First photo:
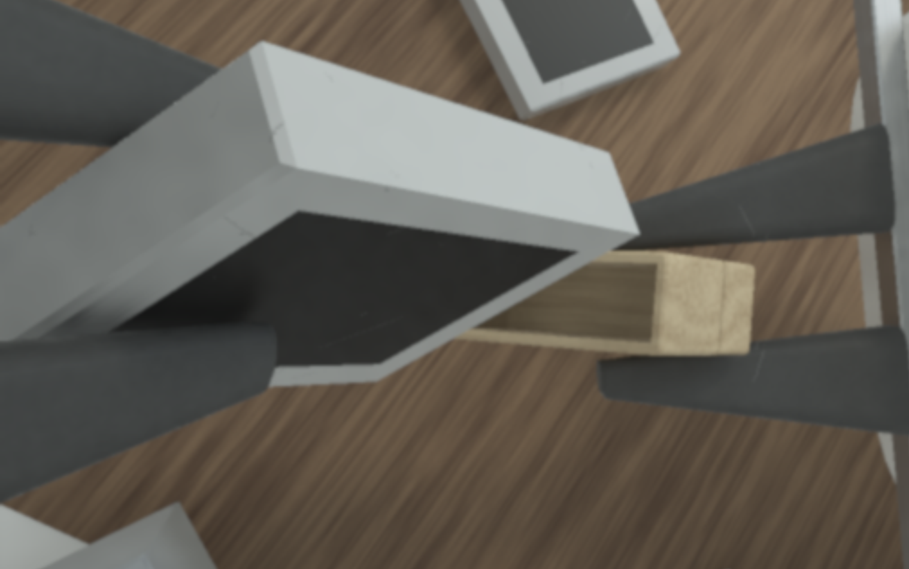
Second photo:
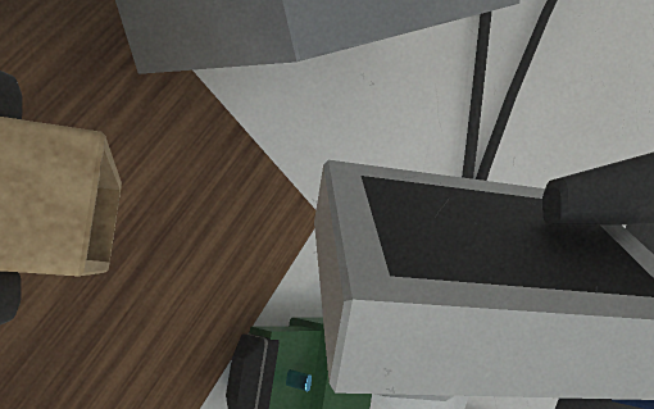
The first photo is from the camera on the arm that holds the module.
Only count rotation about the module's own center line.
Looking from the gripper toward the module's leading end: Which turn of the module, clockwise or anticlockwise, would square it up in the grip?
clockwise
